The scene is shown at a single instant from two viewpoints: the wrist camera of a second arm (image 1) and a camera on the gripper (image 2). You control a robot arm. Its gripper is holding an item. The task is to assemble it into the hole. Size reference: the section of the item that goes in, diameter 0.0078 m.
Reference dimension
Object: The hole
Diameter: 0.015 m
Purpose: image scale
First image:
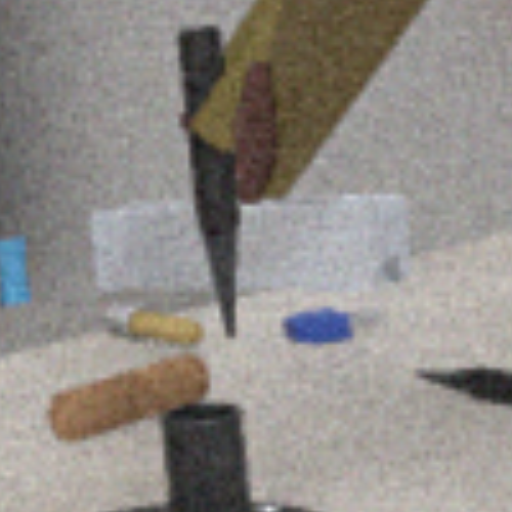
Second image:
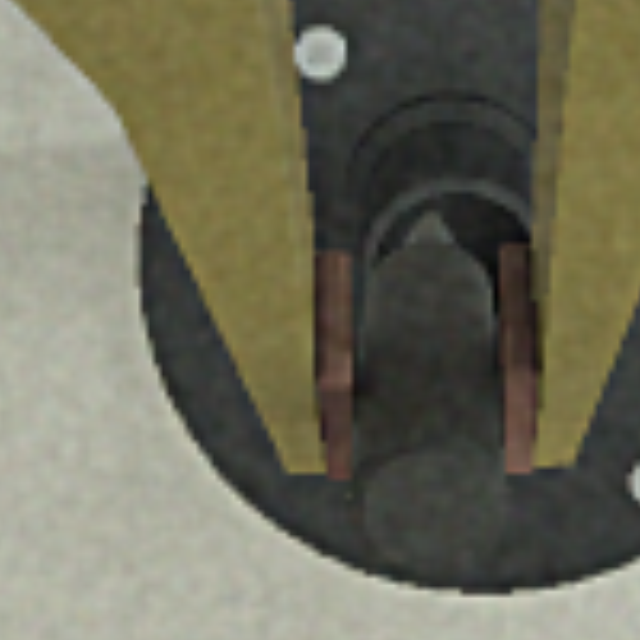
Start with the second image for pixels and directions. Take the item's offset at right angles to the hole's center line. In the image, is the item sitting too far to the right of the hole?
No
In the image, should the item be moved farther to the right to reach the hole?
Yes
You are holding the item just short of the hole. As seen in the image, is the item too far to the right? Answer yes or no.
No
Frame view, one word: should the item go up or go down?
down
